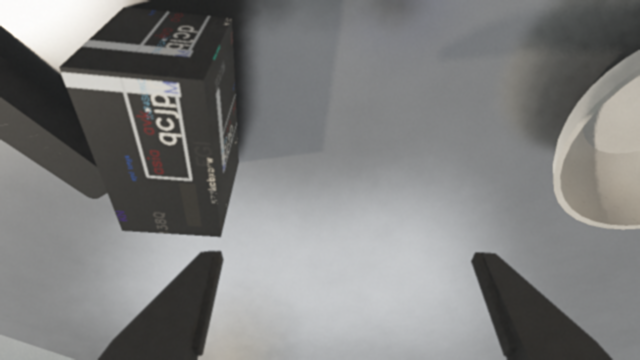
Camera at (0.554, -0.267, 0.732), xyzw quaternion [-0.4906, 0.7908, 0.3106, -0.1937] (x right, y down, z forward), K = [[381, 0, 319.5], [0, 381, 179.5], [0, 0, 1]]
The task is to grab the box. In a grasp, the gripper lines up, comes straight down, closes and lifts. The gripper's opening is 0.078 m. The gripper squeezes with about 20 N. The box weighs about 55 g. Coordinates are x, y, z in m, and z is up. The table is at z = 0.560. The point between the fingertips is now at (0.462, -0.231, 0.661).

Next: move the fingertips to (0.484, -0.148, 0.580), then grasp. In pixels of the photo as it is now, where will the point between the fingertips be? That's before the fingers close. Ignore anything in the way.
(169, 141)

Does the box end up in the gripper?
Yes.
